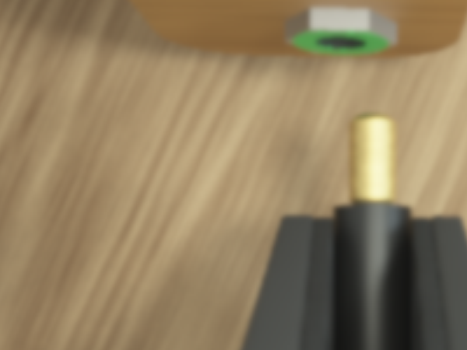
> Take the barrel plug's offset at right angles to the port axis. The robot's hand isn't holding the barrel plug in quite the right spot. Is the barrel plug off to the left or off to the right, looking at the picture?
It's off to the right.

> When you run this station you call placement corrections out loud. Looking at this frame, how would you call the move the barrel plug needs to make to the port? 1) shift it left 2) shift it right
1

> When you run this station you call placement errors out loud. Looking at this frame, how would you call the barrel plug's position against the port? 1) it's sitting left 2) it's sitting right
2
